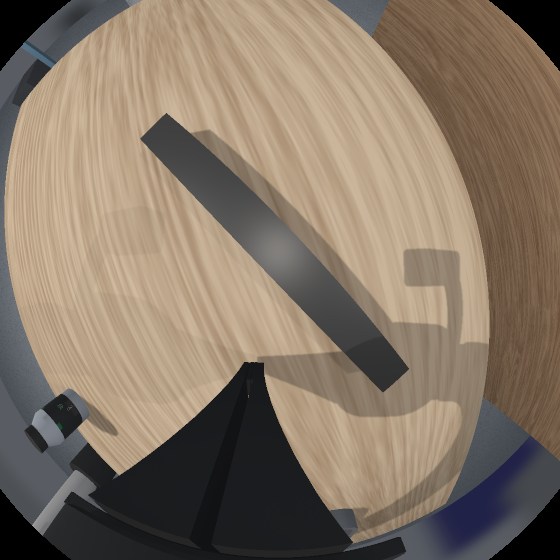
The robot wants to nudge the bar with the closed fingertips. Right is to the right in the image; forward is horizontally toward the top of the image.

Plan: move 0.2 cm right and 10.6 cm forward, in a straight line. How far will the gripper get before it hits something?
About 5.8 cm

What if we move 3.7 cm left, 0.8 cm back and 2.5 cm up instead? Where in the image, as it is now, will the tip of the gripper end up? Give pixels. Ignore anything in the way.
[190, 395]

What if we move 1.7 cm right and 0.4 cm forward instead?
[280, 363]
